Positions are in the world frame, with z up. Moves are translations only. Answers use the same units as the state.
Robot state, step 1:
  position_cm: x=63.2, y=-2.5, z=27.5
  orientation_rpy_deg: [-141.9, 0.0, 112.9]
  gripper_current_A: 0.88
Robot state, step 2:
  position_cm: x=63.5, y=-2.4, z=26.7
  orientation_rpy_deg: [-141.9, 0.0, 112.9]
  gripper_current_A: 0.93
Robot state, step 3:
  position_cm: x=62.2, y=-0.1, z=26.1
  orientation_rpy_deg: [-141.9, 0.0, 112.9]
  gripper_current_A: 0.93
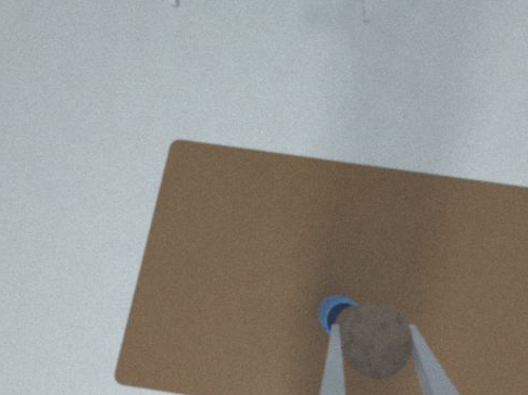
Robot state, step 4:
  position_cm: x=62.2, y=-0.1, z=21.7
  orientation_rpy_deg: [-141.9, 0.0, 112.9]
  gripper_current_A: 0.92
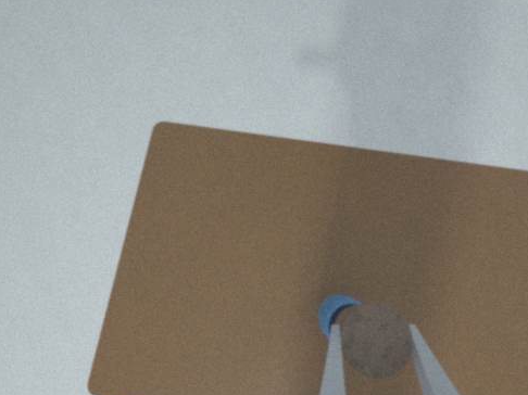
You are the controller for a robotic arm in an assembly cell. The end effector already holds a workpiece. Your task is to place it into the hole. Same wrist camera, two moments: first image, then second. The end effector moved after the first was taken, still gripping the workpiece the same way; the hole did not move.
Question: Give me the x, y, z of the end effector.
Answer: x=62.2, y=-0.1, z=21.7
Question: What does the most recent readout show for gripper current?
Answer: 0.92 A
